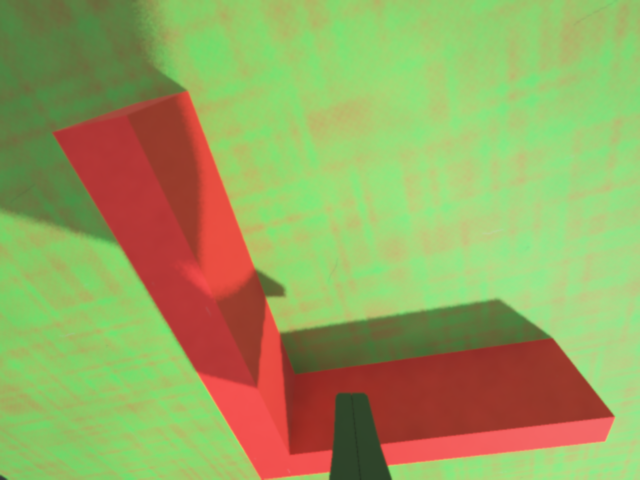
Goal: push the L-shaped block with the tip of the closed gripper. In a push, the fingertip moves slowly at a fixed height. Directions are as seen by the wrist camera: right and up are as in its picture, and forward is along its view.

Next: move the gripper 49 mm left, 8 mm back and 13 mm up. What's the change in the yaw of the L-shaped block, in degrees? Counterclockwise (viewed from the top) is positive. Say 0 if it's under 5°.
0

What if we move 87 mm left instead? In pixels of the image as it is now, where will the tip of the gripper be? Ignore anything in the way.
[84, 395]

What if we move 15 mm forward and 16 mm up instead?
[347, 335]

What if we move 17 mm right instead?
[403, 395]

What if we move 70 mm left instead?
[136, 395]

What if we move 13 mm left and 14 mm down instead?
[312, 439]
